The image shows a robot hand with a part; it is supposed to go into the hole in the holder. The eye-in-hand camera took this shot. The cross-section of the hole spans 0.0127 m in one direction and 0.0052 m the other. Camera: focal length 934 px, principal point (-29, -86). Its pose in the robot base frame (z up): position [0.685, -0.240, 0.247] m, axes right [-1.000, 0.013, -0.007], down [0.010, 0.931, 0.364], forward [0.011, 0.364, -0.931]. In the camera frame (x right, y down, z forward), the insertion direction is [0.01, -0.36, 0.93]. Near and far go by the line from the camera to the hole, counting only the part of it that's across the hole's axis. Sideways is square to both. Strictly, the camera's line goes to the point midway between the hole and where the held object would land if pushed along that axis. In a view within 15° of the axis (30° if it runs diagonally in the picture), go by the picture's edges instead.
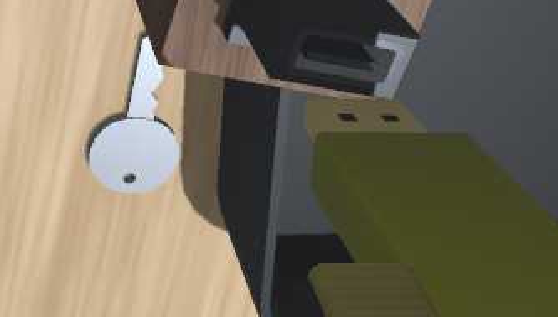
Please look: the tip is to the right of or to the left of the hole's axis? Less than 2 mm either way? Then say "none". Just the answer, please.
left
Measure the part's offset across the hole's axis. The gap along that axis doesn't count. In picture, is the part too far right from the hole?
No
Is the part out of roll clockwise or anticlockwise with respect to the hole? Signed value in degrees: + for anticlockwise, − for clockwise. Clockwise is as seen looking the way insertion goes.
11
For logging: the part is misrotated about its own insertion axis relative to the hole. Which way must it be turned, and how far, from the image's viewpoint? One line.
clockwise 11 degrees
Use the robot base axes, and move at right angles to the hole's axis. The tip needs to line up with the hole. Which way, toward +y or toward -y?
-y
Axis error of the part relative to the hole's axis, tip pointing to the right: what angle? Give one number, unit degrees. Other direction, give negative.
-3
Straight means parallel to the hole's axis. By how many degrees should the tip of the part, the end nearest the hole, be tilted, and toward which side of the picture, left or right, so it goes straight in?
3° to the right
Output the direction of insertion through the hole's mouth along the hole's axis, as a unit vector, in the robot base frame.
[0.00, 0.00, -1.00]
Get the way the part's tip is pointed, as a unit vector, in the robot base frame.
[-0.01, 0.11, -0.99]
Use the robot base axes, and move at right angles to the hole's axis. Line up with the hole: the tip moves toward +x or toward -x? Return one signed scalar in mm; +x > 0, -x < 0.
0
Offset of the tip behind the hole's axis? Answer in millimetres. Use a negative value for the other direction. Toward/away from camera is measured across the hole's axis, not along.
5
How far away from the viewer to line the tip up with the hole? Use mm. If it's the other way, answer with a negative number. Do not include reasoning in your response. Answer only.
-5
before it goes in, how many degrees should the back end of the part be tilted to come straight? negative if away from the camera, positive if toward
-5°
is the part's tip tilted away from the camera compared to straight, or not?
yes
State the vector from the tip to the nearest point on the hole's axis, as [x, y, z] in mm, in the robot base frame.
[0.0, -5.9, 0.0]
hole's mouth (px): (345, 58)
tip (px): (350, 113)
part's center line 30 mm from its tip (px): (460, 252)
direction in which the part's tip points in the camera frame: [0.02, -0.26, 0.96]
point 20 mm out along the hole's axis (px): (409, 148)
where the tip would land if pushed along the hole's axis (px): (339, 96)
